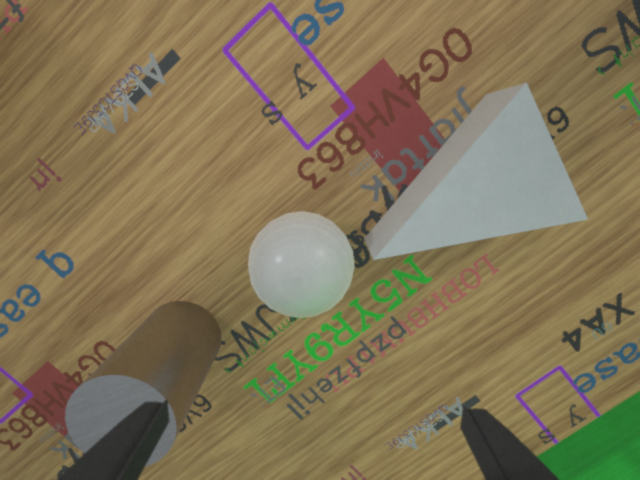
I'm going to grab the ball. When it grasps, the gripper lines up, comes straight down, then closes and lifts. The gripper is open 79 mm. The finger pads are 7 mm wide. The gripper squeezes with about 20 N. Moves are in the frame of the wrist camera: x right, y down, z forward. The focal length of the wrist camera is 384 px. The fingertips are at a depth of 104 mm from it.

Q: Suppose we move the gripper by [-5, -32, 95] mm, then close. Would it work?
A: Yes.
